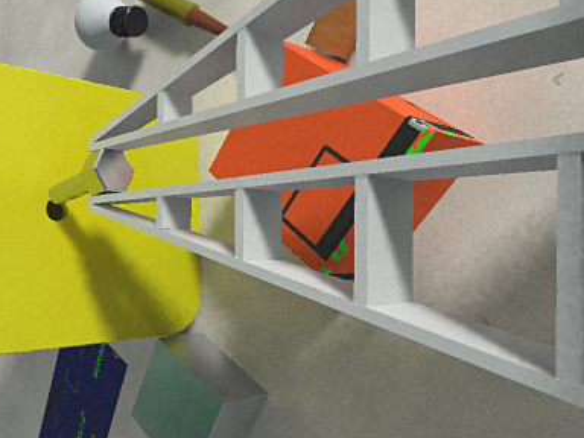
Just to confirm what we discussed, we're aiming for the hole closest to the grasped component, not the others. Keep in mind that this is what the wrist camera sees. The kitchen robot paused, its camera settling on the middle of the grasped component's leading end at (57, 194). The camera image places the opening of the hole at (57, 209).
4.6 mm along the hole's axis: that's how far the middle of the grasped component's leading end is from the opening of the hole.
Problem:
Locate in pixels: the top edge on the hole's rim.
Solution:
(54, 199)

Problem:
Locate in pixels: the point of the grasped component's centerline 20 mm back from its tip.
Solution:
(93, 178)

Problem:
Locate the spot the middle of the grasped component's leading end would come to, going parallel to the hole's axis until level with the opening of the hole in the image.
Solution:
(50, 196)

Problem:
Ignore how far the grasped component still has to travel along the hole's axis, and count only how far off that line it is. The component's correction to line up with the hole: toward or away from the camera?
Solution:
Away

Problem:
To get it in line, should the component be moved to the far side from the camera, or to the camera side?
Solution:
To the far side from the camera, 1.3 mm.

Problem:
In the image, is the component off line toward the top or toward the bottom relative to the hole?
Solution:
Toward the top

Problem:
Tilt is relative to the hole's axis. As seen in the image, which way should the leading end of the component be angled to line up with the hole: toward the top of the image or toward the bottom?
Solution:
top

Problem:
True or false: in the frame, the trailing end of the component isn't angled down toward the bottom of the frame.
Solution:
True
